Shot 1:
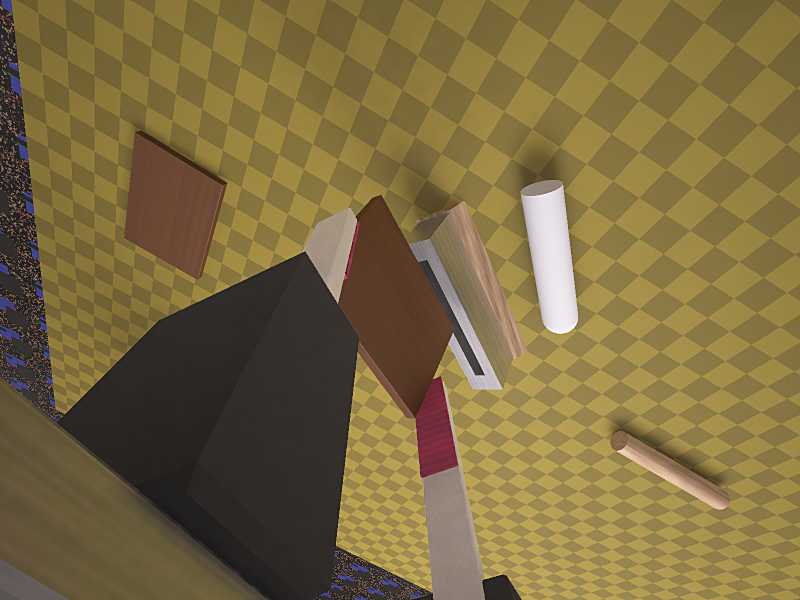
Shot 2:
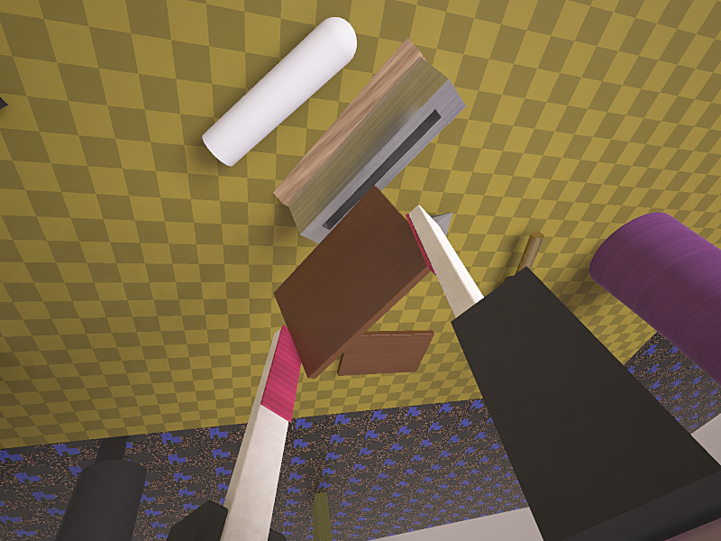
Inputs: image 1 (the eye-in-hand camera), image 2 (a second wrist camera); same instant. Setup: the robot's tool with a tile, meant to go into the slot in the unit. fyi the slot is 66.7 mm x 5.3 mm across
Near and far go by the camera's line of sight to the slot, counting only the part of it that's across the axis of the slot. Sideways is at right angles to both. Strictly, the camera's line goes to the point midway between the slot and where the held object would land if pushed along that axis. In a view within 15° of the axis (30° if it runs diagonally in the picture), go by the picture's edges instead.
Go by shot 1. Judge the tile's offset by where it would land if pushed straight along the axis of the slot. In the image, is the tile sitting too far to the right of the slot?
No

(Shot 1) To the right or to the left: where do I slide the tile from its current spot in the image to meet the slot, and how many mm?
To the right, 24 mm

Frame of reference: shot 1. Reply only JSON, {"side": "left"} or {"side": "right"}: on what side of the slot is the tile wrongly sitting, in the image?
{"side": "left"}

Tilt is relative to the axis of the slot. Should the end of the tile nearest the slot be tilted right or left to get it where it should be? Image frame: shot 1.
right

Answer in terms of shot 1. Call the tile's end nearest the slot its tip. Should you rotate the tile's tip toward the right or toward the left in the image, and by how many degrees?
Toward the right, 3°

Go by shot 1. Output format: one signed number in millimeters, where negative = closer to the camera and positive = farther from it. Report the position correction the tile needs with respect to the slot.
26

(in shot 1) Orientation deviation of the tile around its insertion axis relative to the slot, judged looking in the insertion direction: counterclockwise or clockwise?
clockwise

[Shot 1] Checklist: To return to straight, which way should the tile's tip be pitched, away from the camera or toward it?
The tip should be pitched 3° away from the camera.

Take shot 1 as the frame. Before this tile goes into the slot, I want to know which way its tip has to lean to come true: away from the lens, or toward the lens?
Away from the lens

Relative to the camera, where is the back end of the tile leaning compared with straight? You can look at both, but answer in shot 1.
Away from the camera
